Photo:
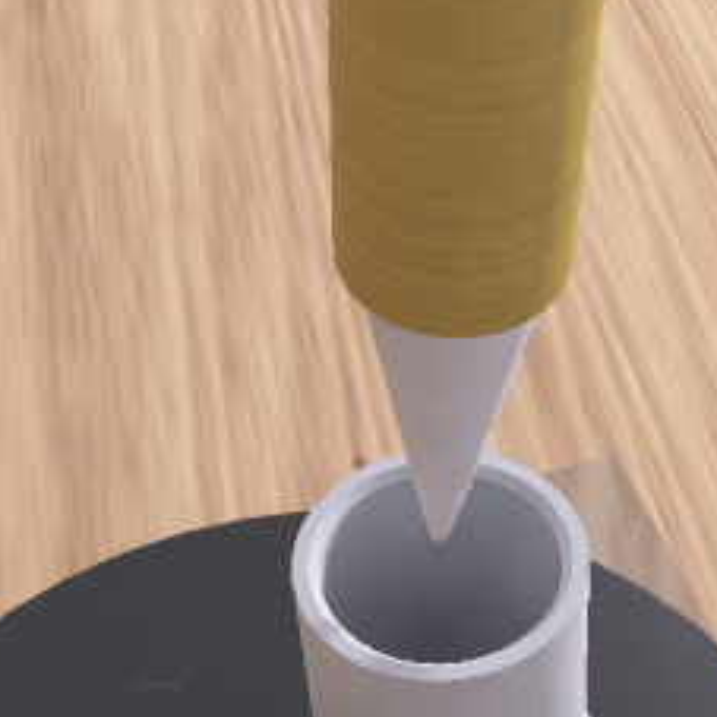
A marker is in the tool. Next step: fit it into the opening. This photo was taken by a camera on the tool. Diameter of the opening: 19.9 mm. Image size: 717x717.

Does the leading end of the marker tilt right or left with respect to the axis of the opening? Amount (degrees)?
Left, 4 deg

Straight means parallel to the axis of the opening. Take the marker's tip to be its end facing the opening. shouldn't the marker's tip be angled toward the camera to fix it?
yes

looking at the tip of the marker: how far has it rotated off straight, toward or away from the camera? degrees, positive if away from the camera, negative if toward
+4°

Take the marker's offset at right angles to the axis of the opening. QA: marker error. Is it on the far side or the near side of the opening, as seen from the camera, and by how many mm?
Far side, 1.2 mm
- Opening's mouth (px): (440, 558)
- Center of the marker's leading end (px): (439, 532)
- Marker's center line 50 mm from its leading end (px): (463, 55)
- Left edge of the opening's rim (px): (318, 566)
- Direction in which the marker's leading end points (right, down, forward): [-0.07, 0.60, 0.79]
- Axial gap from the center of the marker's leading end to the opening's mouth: 1.9 mm
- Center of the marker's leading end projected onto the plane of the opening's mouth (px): (440, 547)
